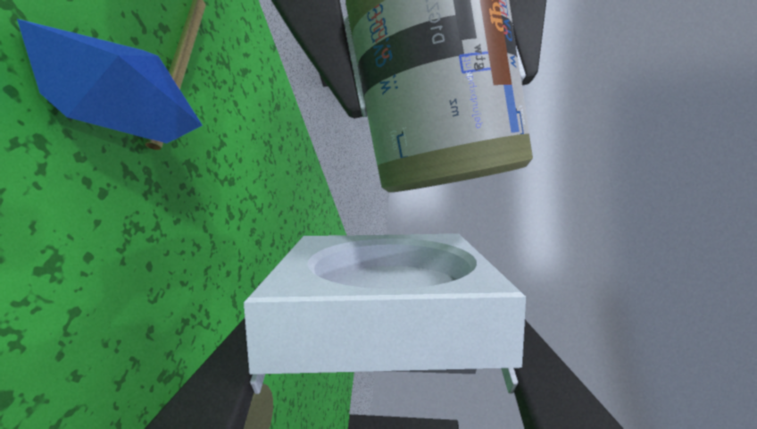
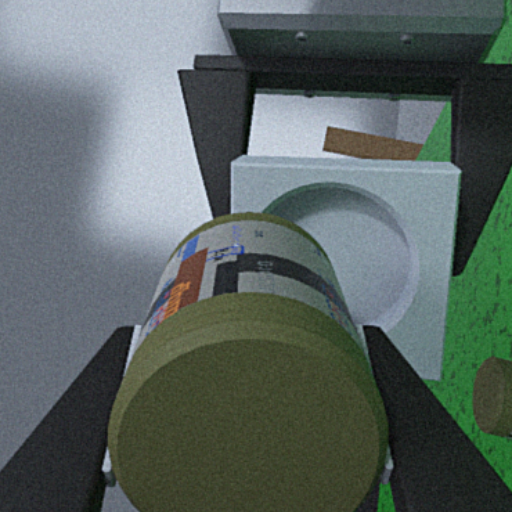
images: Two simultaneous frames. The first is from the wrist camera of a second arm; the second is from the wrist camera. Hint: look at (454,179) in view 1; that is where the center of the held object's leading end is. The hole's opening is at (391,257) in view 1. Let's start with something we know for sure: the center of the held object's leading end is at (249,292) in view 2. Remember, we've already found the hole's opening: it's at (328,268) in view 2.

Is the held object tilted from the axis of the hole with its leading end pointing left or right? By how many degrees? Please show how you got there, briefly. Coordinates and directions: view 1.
Leading end at (454,179)
50 mm back along its center line: (426,18)
If it were straight, that would be at (458,10)
The difference has a component of 31.7 px left
At about 3.36 px/mm, that's 31.7 / 3.36 = 9.4 mm
Its rear end leans asin(9.4 / 50) = 11° that way, so its leading end points right
=> 11° right

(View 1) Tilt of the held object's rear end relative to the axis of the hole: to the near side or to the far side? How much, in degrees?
3° to the far side

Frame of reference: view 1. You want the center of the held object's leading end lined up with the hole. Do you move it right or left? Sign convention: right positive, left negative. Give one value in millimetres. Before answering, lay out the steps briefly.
Leading end at (454,179), hole at (391,257)
Gap along the axis ≈ 25.7 mm
Pushed straight in, it lands at (453,257)
Its miss has a component of 61.5 px right
Scale that way ≈ 3.03 px/mm
Offset = 61.5 / 3.03 = 20.3 mm
=> -20.3
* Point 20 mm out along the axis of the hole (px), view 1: (391,197)
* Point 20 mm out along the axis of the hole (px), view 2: (325,292)
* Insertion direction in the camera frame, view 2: [0.16, -0.21, 0.96]
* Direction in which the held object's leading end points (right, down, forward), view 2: [-0.02, -0.29, 0.96]
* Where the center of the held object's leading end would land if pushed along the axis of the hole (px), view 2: (263,263)

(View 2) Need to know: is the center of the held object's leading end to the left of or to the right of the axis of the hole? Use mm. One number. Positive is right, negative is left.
-19.9

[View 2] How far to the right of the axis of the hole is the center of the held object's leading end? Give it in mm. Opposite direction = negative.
-19.9

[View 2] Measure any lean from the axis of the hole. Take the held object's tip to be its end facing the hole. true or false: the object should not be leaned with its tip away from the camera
false
